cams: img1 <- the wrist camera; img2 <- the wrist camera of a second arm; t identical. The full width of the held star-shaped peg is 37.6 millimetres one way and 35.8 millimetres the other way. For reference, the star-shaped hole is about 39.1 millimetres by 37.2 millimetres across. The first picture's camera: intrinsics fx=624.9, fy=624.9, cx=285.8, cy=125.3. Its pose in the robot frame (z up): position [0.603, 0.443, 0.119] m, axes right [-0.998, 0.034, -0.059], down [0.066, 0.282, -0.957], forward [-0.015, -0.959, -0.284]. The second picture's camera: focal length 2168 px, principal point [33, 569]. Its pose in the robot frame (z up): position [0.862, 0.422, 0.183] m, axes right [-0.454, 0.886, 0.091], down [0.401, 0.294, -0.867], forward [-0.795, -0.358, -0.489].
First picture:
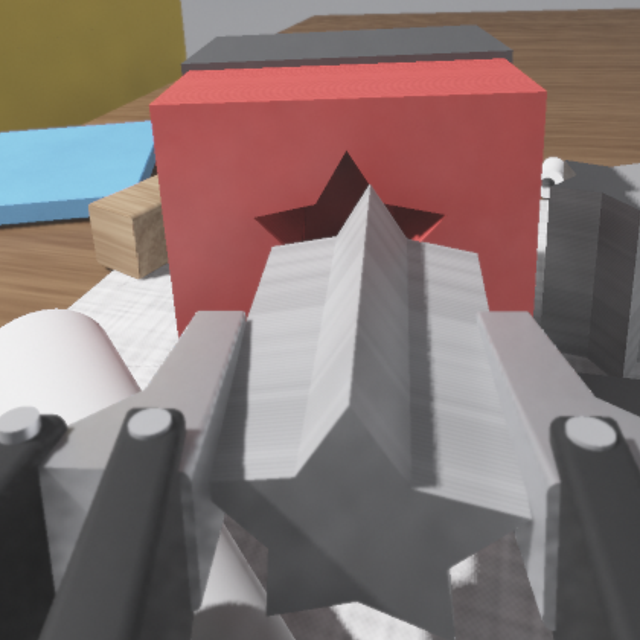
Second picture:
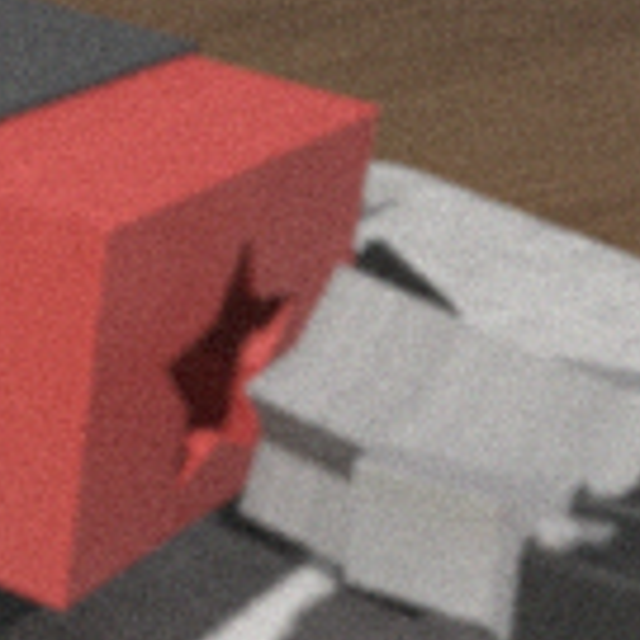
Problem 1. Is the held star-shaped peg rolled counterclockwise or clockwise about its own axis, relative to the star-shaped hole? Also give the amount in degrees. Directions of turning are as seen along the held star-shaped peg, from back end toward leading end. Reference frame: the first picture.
0 degrees
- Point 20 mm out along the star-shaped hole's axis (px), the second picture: [351, 411]
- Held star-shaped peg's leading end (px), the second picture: [308, 390]
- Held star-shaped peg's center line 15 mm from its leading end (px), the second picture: [397, 432]
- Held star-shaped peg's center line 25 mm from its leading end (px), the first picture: [365, 374]
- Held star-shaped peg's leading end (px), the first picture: [372, 278]
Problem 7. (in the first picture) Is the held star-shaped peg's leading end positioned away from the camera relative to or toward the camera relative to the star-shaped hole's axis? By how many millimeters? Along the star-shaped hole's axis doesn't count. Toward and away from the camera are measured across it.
1.2 mm away
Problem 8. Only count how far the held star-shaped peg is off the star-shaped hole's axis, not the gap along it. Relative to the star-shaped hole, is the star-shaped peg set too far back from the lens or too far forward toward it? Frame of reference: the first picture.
Too far back from the lens, 1.2 mm.
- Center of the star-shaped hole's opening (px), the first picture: [349, 244]
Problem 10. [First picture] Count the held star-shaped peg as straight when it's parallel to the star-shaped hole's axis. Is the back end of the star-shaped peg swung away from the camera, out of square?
Yes
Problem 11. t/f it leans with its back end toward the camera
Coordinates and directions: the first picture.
false
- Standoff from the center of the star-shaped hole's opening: 11.2 mm
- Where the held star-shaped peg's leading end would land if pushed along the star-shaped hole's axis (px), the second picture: [241, 367]
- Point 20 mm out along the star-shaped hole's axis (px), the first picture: [349, 298]
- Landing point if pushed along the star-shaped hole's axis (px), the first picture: [370, 249]
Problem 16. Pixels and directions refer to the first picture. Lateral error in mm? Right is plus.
4.2 mm
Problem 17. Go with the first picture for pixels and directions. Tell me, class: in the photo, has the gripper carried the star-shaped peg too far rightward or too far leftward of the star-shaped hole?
It has carried it too far rightward.
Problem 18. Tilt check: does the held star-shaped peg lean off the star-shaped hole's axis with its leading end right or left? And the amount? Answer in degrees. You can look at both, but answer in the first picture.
5 degrees right
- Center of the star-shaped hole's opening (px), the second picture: [228, 368]
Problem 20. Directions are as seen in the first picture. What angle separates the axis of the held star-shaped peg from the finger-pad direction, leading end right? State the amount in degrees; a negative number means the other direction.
5
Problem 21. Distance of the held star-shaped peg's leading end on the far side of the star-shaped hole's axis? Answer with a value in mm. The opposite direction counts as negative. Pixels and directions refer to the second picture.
4.3
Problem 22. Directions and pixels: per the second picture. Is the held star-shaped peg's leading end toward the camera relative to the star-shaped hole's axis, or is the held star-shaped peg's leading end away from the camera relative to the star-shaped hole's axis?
Away
